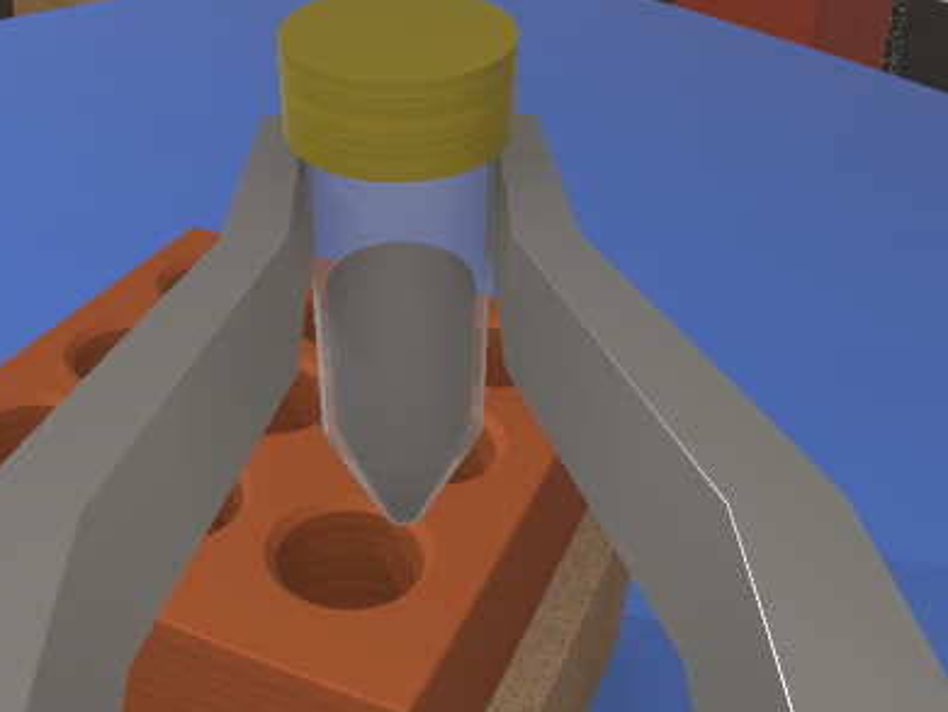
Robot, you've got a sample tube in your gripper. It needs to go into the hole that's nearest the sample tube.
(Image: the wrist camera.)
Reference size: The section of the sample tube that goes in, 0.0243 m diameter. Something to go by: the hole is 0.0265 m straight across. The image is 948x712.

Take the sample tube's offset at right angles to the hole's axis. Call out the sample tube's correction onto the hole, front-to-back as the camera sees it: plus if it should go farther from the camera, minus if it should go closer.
+7.4 mm
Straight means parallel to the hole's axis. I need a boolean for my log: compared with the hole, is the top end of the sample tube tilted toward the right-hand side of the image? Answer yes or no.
no
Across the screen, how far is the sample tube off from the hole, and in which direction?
9.1 mm to the right
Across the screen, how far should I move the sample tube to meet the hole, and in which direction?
9.1 mm to the left
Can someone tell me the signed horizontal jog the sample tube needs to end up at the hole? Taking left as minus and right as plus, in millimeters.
-9.1 mm
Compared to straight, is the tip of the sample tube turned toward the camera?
No
